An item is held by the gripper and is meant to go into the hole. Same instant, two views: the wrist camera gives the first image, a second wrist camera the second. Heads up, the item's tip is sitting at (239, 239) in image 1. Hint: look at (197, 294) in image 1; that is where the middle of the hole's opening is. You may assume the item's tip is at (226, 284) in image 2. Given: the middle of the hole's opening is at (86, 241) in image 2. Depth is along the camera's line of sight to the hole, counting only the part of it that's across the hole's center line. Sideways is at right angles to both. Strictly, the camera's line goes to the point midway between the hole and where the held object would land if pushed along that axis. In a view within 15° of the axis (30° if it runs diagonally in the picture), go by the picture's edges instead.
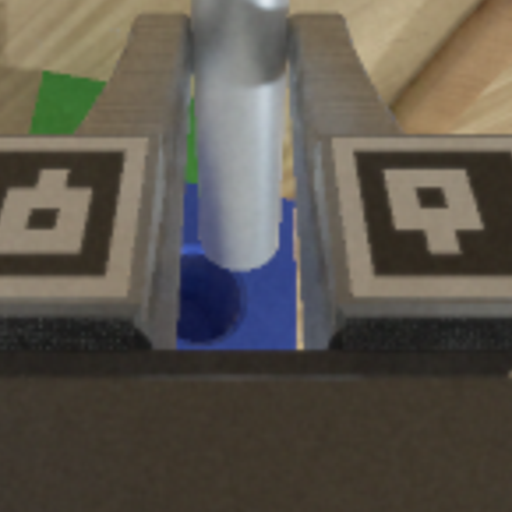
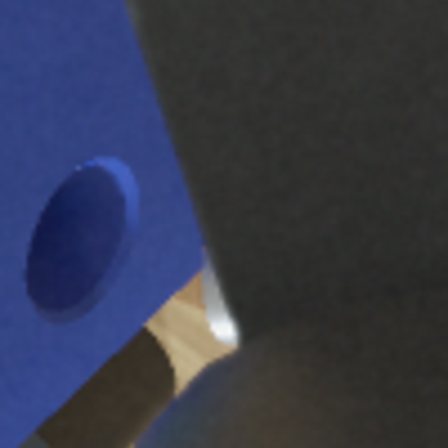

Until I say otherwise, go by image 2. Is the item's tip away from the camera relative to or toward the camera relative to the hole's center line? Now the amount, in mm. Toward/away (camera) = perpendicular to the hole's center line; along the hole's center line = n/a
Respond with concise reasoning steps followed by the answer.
Image 2: leading end at (226, 284), hole at (86, 241)
Image 1: leading end at (239, 239), hole at (197, 294)
Let g be the gap along the axis, d the offset away from image 2's camera, and s the offset downward in image 2
s ≈ -0.5 mm
In image 2 it looks 12.4 mm out along the axis: 0.86 g + 0.5 d = 12.4
In image 1 it looks 9.5 mm out along the axis: 0.42 g + 0.86 d - 0.3 s = 9.5
Solving: g = 11.3 mm, d = 5.3 mm
=> Away, 5.3 mm
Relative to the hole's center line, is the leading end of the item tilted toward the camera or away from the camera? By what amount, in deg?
Toward, 1°
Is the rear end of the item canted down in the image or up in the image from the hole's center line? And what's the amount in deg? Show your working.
Leading end at (226, 284)
10 mm back along its center line: (332, 280)
If it were straight, that would be at (325, 319)
The difference has a component of 39.4 px up in the image
At about 10.77 px/mm, that's 39.4 / 10.77 = 3.7 mm
Its rear end leans asin(3.7 / 10) = 22° that way, so its leading end points down in the image
=> Up, 22°
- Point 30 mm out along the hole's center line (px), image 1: (251, 200)
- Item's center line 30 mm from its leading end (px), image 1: (239, 71)
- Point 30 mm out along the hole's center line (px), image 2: (397, 351)
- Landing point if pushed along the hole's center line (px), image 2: (119, 247)
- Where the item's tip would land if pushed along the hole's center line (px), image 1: (221, 270)
